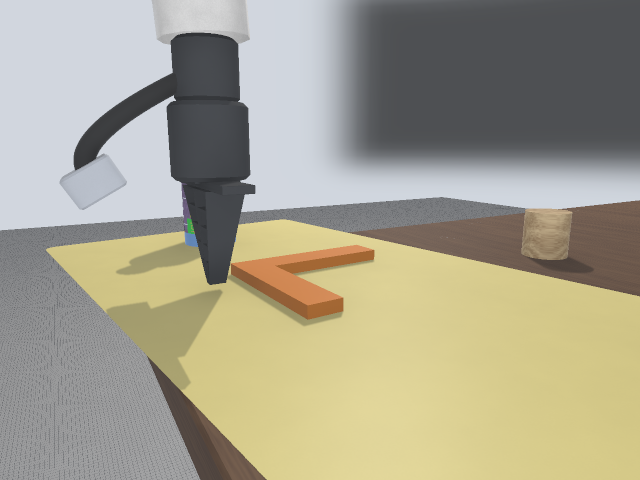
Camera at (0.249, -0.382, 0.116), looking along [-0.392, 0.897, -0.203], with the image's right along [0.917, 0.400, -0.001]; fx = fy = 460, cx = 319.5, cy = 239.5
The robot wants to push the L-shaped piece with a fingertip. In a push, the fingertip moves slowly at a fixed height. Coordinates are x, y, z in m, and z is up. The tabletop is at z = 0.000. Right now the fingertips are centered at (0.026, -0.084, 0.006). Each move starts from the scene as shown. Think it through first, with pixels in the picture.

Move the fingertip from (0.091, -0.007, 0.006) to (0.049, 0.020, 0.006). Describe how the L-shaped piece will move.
Center of mass: (300, 271)
Path: (325, 267) to (298, 257)
Looking along the push, its line passes 0.024 m right of the center of mass.
Pushing on the right turns it counterclockwise.
Answer: It slides, and turns counterclockwise by about 15° (seen from above).

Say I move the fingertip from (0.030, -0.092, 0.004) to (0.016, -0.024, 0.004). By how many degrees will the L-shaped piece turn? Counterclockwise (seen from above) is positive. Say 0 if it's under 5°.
Center of mass: (300, 271)
Path: (214, 287) to (245, 266)
Looking along the push, its line passes 0.056 m left of the center of mass.
Pushing on the left turns it clockwise.
Answer: -13
